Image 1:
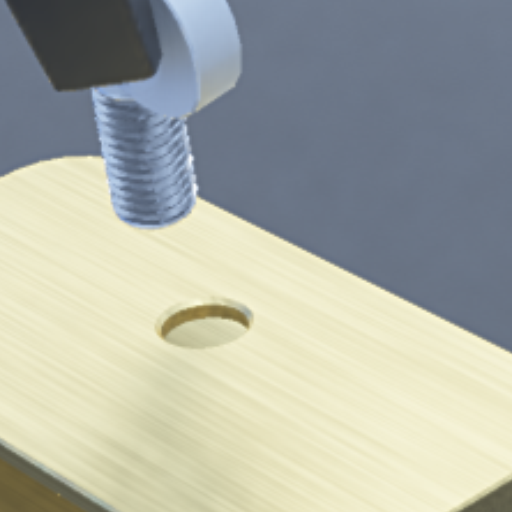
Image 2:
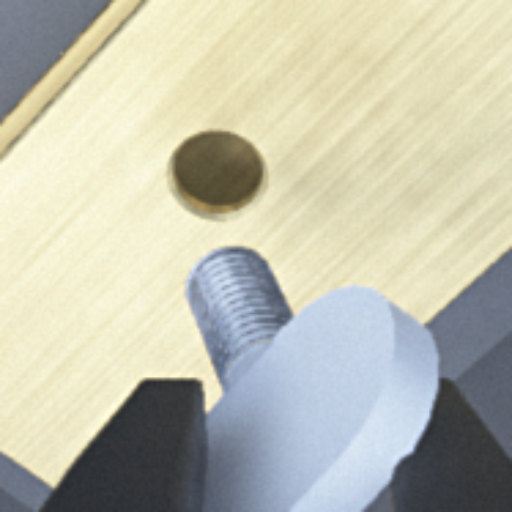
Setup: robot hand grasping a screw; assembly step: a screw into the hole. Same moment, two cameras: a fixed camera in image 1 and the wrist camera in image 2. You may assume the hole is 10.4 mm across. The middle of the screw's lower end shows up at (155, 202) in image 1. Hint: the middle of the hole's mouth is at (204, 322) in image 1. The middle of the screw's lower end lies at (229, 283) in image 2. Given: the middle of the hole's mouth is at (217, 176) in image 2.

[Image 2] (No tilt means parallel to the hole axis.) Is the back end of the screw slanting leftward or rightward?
It slants rightward.
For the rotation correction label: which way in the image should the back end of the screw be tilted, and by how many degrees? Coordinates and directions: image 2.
Left, 15°
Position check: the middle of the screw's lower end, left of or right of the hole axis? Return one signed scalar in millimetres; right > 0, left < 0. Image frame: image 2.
3
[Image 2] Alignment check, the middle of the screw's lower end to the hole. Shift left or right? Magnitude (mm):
left, 3 mm
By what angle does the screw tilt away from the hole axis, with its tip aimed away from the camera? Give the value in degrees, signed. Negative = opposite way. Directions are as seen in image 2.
3
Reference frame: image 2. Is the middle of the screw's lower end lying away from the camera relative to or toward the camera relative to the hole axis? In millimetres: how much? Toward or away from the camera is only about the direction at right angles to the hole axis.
away, 3 mm
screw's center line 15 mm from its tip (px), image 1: (138, 106)
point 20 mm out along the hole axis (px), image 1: (187, 174)
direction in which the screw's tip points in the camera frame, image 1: [0.03, 0.68, 0.73]
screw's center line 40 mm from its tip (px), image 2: (320, 496)
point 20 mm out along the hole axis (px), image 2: (205, 264)
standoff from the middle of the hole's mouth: 18 mm
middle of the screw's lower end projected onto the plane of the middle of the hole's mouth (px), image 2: (237, 205)
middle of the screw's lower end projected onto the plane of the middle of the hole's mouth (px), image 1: (170, 332)
